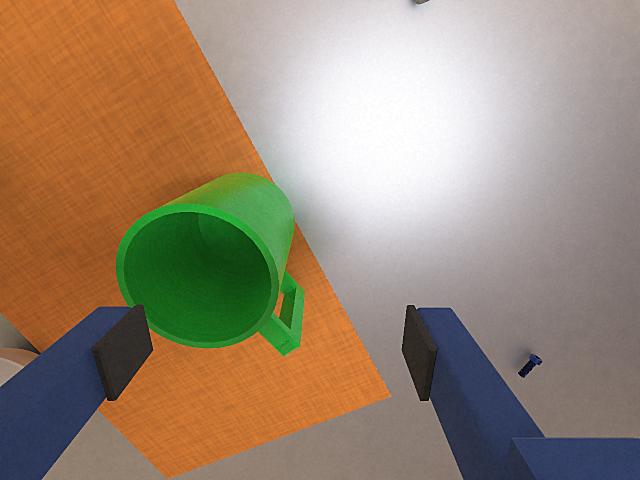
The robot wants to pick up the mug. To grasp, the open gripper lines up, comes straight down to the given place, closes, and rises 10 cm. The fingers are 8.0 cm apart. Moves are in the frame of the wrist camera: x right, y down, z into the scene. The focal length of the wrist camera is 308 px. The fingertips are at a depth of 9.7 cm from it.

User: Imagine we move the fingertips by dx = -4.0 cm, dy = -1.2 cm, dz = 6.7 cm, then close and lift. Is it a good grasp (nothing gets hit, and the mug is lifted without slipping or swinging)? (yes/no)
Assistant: yes

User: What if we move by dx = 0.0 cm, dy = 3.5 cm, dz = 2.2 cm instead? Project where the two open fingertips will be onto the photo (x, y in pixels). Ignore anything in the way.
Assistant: [181, 402] and [388, 402]

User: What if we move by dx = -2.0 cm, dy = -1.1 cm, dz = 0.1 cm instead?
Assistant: [86, 291] and [339, 292]
